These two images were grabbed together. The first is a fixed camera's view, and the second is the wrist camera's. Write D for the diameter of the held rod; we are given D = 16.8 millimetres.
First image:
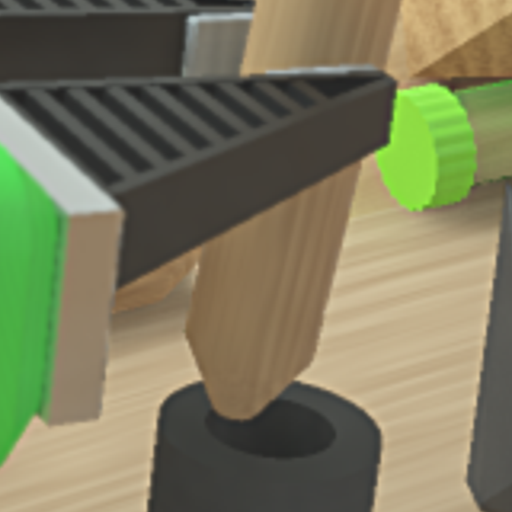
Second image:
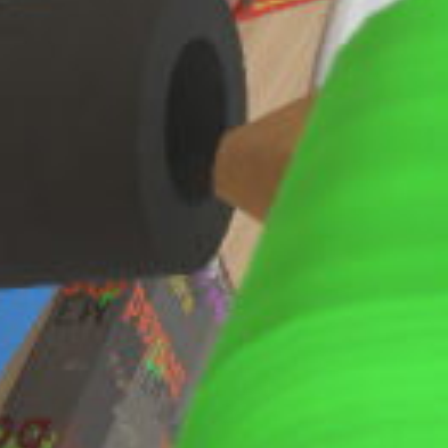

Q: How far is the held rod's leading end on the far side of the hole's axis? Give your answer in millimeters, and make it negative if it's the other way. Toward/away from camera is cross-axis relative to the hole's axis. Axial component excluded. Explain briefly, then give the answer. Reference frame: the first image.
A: The first image: leading end at (234, 406), hole at (270, 426)
The second image: leading end at (222, 164), hole at (198, 120)
Let g be the gap along the axis, d the offset away from the first image's camera, and s the offset to the right in the first image
s ≈ -4.9 mm
In the first image it looks 1.9 mm out along the axis: 0.89 g + 0.45 d = 1.9
In the second image it looks 4.4 mm across the axis (down is positive): -1.0 d - 0.05 s = 4.4
Solving: g = 4.2 mm, d = -4.2 mm
Answer: -4.2
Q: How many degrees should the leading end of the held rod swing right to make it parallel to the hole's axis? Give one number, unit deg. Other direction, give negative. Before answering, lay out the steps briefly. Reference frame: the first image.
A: Leading end at (234, 406)
50 mm back along its center line: (315, 59)
If it were straight, that would be at (281, 36)
The difference has a component of 36.6 px right
At about 8.3 px/mm, that's 36.6 / 8.3 = 4.4 mm
Its back end leans asin(4.4 / 50) = 5° that way, so its leading end points left
Answer: 5
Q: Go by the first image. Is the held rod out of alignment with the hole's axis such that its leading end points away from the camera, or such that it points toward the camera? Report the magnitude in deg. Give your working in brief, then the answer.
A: If it were straight, the held rod would be seen about 63° from end-on
It's seen about 57° from end-on
Its back end leans 63 - 57 = 6° toward the camera, so its leading end points away from the camera
Answer: away, 6°
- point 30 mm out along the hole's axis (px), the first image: (298, 213)
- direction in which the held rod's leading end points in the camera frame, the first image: [-0.20, 0.89, 0.40]
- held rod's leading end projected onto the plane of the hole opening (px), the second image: (179, 168)
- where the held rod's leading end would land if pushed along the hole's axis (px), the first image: (230, 436)
